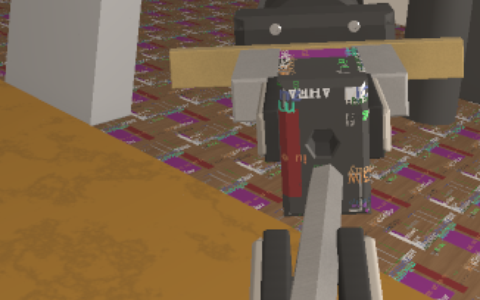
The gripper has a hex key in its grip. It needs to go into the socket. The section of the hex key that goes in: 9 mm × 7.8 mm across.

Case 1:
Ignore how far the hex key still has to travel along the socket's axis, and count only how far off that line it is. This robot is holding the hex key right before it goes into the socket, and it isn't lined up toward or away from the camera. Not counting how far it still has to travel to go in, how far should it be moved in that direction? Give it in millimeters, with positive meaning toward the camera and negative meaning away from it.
-2.3 mm
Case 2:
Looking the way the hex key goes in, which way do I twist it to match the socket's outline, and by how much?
Clockwise, 15°
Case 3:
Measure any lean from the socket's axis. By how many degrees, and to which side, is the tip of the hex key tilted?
5° to the right
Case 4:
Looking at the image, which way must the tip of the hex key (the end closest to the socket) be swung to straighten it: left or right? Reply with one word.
left
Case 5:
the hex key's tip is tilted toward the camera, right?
no
